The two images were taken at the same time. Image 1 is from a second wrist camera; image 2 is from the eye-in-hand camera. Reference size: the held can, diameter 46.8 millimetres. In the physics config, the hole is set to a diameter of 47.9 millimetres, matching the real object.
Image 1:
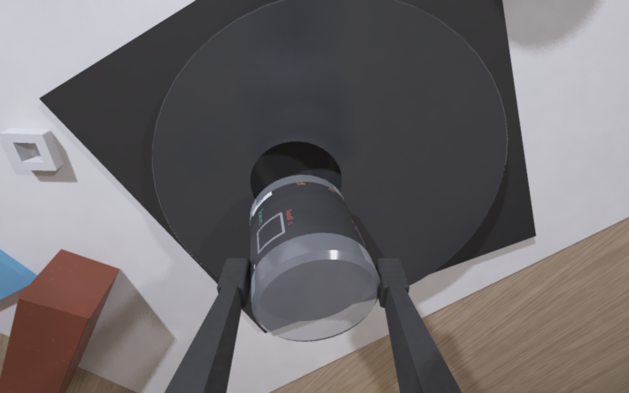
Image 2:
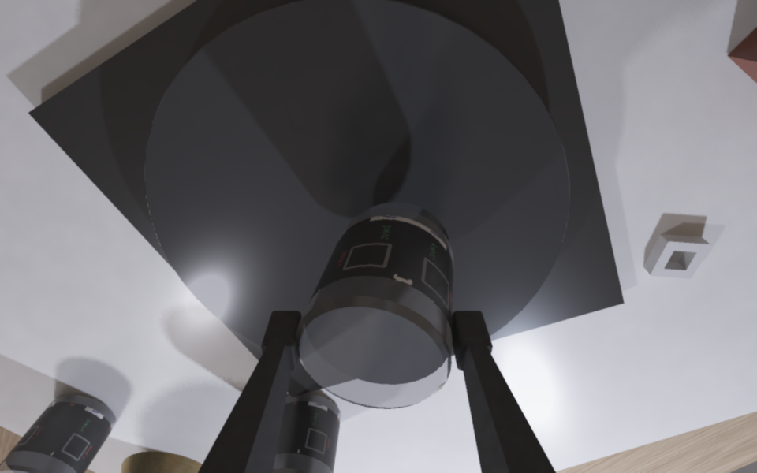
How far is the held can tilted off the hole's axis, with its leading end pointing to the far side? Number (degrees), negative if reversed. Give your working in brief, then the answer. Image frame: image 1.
If it were straight, the held can would be seen about 36° from end-on
It's seen about 36° from end-on
Its rear end leans 36 - 36 = 0°
Answer: 0

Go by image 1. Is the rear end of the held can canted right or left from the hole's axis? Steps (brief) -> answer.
Leading end at [298, 214]
50 mm back along its center line: [316, 294]
If it were straight, that would be at [300, 295]
The difference has a component of 16.7 px right
At about 2.75 px/mm, that's 16.7 / 2.75 = 6.1 mm
Its rear end leans asin(6.1 / 50) = 7° that way, so its leading end points left
Answer: Right

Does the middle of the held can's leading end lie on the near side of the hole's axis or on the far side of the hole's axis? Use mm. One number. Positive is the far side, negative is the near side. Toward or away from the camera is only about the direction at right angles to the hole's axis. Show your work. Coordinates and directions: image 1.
Image 1: leading end at [298, 214], hole at [296, 184]
Image 2: leading end at [394, 256], hole at [396, 249]
Let g be the gap along the axis, d the offset away from image 1's camera, and s the offset to the right in image 1
s ≈ 0.7 mm
In image 1 it looks 15.1 mm out along the axis: 0.5 g + 0.86 d = 15.1
In image 2 it looks 3.0 mm out along the axis: 0.56 g - 0.83 d - 0.02 s = 3.0
Solving: g = 16.9 mm, d = 7.8 mm
Answer: 7.8
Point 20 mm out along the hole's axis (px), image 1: [296, 205]
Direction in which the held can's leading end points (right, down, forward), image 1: [-0.17, -0.53, 0.83]
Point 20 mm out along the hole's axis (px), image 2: [395, 276]
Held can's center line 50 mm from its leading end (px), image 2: [372, 350]
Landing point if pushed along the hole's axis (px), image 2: [395, 234]
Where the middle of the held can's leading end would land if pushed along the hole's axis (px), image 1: [298, 196]

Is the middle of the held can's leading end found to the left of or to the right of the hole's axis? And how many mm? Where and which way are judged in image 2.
Left, 0.5 mm
